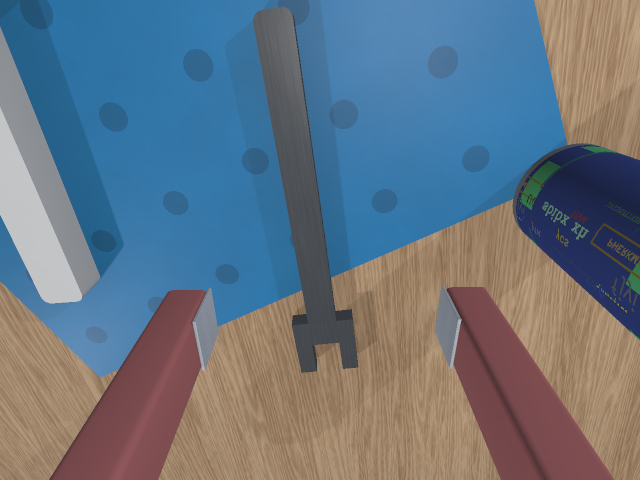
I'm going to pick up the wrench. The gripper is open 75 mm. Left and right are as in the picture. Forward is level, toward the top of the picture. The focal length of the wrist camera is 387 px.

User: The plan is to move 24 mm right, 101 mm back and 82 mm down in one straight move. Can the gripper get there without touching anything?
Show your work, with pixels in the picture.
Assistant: Path of the gripper's tip: [326, 309] to [361, 360]
Height above the table: 124 mm to 42 mm
Nothing is in the way.
Answer: Yes
